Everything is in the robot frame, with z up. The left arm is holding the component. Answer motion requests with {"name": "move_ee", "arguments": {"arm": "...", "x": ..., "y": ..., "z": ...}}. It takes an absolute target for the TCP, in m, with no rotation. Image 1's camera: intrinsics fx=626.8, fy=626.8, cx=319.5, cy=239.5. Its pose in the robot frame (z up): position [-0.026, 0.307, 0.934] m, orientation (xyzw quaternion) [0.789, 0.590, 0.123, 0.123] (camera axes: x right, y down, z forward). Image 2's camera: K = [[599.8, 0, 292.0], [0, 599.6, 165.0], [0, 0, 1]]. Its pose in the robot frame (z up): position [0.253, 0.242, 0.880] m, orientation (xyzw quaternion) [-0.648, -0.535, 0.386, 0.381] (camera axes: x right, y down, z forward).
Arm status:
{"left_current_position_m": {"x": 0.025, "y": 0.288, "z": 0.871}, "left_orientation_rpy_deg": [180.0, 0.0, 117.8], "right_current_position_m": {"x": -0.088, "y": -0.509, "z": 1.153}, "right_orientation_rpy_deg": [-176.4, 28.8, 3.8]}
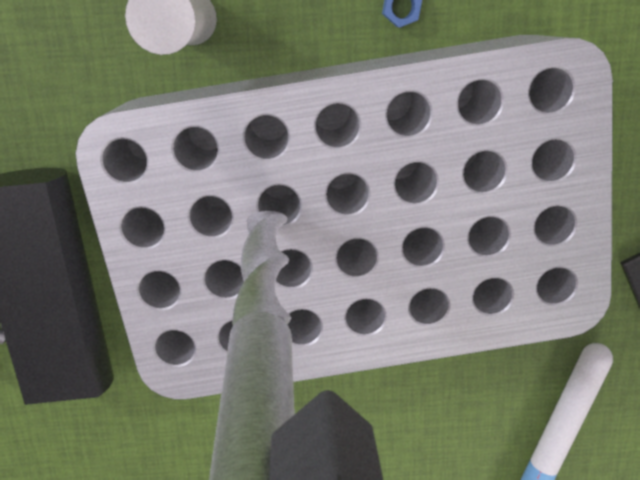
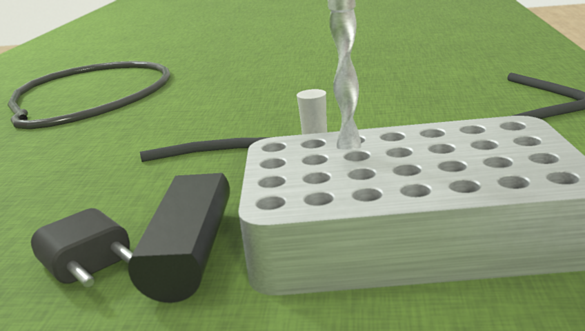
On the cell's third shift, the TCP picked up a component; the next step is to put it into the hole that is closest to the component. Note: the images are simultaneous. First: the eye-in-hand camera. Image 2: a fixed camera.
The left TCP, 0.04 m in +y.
{"name": "move_ee", "arguments": {"arm": "left", "x": 0.025, "y": 0.328, "z": 0.871}}
